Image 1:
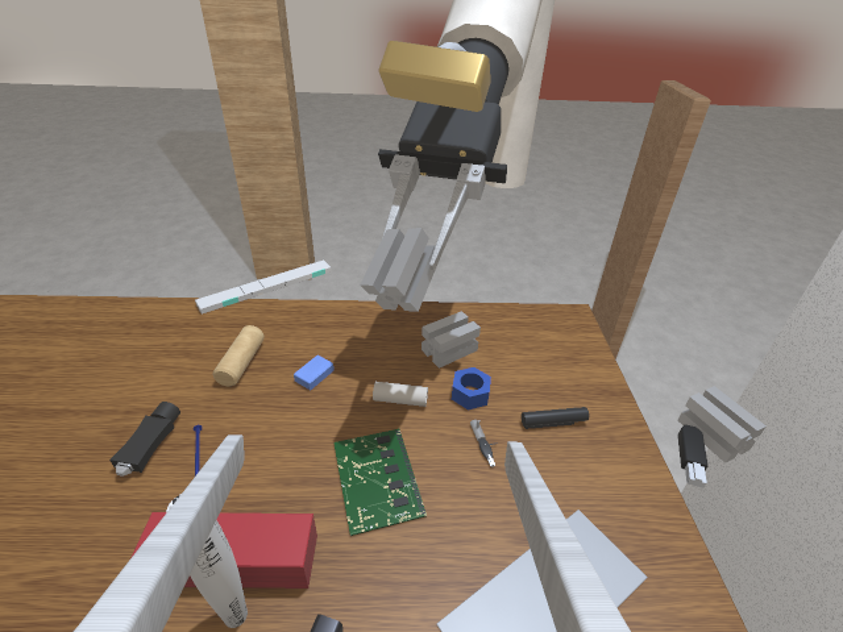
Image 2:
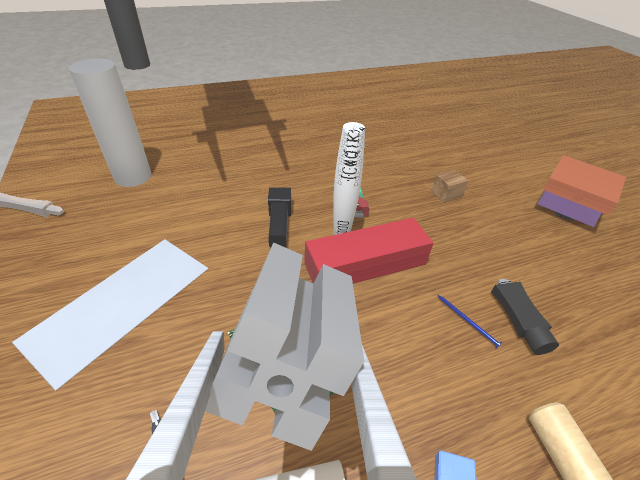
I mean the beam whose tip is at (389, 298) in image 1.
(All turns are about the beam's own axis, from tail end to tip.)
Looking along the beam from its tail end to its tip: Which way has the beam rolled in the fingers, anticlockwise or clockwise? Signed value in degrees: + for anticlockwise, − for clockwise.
-21
